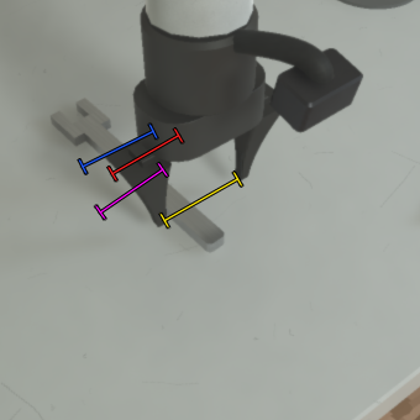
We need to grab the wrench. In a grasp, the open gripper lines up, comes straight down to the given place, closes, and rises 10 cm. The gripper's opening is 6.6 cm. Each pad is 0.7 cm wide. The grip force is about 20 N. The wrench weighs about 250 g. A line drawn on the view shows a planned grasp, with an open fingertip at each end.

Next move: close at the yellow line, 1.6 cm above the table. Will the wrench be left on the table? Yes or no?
Yes
